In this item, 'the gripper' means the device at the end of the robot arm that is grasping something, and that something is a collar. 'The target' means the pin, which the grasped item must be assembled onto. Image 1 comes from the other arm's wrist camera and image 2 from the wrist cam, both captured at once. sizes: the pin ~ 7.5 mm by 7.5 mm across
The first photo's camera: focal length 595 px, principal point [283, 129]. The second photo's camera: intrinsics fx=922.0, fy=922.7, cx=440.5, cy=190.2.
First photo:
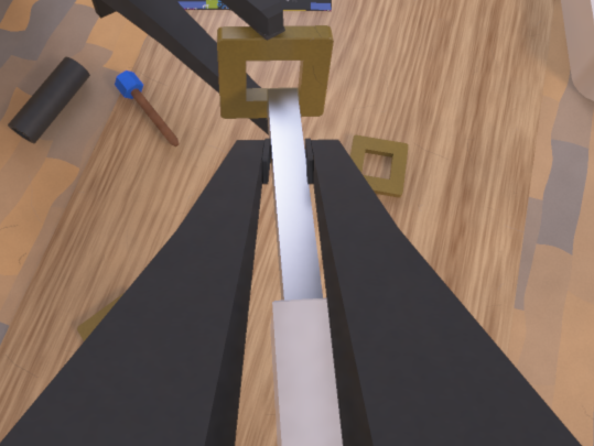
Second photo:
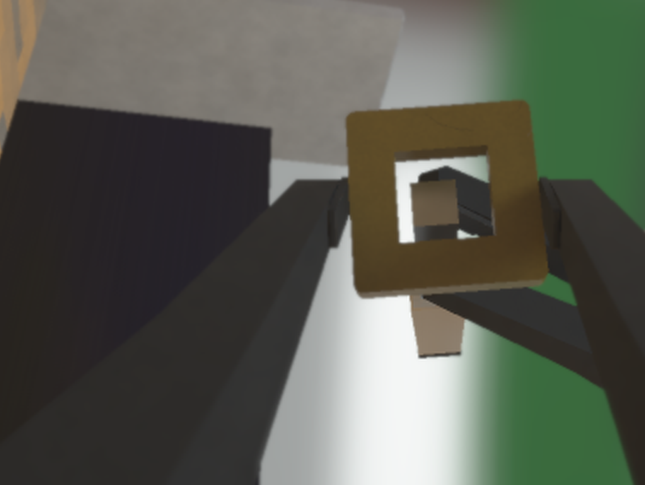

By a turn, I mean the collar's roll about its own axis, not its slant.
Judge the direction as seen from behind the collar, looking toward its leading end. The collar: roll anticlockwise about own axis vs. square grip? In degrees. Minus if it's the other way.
4

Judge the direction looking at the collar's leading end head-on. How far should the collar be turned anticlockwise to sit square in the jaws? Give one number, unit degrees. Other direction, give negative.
4

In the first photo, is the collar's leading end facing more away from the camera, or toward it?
Toward
